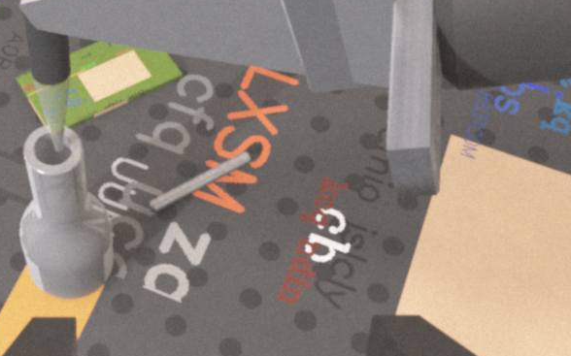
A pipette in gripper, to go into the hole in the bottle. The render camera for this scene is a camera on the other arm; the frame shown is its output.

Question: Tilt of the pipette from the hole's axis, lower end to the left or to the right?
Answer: left
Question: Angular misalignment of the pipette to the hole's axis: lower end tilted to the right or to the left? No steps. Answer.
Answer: left
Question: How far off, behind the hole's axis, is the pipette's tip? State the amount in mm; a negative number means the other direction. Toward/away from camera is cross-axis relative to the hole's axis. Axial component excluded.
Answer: -0.8
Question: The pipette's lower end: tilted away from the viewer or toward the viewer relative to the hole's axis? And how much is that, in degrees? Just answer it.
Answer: toward, 5°
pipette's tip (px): (59, 149)
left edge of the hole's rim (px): (33, 151)
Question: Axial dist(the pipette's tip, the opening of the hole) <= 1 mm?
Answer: yes
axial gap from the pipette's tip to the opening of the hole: 0.4 mm
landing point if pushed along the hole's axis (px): (59, 150)
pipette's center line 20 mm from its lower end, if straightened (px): (52, 106)
